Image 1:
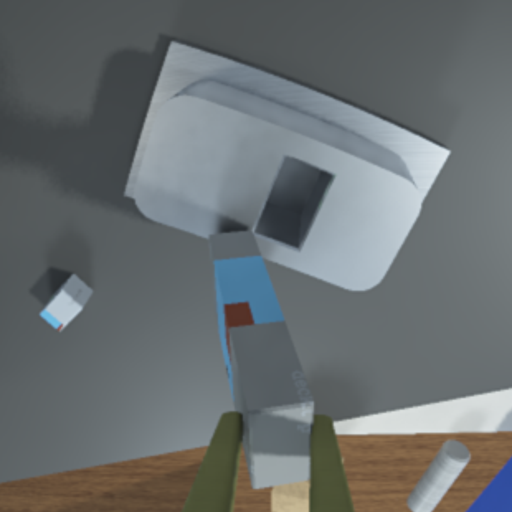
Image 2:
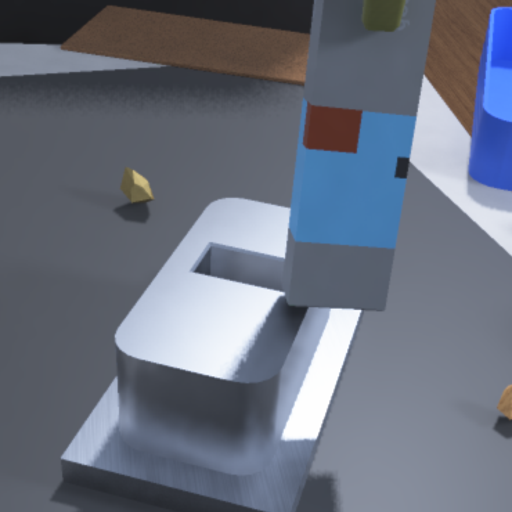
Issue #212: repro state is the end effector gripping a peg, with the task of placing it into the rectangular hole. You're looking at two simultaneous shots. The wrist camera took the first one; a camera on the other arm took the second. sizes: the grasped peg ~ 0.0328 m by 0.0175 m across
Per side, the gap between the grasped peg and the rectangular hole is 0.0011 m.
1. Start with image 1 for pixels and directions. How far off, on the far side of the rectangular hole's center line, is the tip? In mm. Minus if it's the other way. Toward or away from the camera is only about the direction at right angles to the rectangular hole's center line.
+31
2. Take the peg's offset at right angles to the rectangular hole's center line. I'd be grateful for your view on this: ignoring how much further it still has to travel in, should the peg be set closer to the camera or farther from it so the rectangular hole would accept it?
closer
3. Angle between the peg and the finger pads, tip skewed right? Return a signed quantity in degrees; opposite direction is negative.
-15
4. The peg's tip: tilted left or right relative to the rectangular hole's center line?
left
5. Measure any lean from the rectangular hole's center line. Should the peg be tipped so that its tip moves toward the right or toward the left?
Its tip should move toward the right.
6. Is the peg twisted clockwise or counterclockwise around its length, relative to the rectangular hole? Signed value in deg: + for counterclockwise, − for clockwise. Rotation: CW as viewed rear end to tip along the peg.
+21
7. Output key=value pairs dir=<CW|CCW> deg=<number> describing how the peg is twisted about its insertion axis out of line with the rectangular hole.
dir=CCW deg=21
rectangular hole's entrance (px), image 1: (292, 204)
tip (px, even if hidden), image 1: (231, 266)
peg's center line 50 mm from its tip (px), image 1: (250, 338)
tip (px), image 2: (332, 300)
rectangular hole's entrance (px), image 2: (248, 266)
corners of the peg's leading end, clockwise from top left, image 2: (283, 289), (371, 294), (381, 311), (289, 305)
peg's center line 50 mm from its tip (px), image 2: (352, 153)
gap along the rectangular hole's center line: 3 mm
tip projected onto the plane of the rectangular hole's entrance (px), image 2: (331, 307)
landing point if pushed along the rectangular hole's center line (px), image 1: (232, 263)
